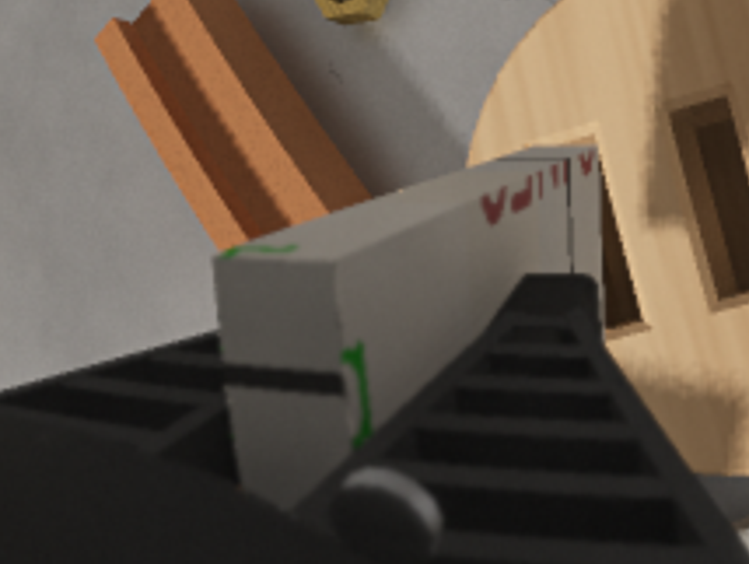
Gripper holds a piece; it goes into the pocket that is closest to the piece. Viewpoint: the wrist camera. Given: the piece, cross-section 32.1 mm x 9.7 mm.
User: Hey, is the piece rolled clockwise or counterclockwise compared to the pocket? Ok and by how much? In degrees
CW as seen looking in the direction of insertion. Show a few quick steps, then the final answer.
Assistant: Across its leading end, its midline runs from (565, 146) to (574, 363)
Matched to the pocket, that would run from (536, 150) to (603, 360)
So it's rolled about 16° clockwise
Final answer: 16° clockwise
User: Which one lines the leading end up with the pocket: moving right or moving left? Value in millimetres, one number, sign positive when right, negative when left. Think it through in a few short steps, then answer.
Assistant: Leading end at (569, 257), pocket at (586, 235)
Gap along the axis ≈ 24.4 mm
Pushed straight in, it lands at (610, 254)
Its miss has a component of 23.5 px right
Scale that way ≈ 5.72 px/mm
Offset = 23.5 / 5.72 = 4.1 mm
Final answer: -4.1
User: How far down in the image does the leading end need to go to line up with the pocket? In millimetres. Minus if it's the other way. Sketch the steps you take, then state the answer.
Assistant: Leading end at (569, 257), pocket at (586, 235)
Gap along the axis ≈ 24.4 mm
Pushed straight in, it lands at (610, 254)
Its miss has a component of 18.7 px down in the image
Scale that way ≈ 5.95 px/mm
Offset = 18.7 / 5.95 = 3.1 mm
Final answer: -3.1
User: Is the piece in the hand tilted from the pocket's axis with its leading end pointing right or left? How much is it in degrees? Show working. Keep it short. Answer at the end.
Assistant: Leading end at (569, 257)
50 mm back along its center line: (452, 355)
If it were straight, that would be at (426, 267)
The difference has a component of 22.0 px right
At about 9.25 px/mm, that's 22.0 / 9.25 = 2.4 mm
Its back end leans asin(2.4 / 50) = 3° that way, so its leading end points left
Final answer: 3° left
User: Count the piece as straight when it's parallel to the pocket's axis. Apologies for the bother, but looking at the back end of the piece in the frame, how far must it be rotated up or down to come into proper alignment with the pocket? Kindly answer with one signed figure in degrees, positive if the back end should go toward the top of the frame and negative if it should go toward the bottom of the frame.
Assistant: +10°
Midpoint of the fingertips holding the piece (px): (483, 335)
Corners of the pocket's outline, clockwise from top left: (534, 149), (591, 132), (641, 321), (583, 337)
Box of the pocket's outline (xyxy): [534, 132, 641, 337]
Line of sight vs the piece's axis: 18°
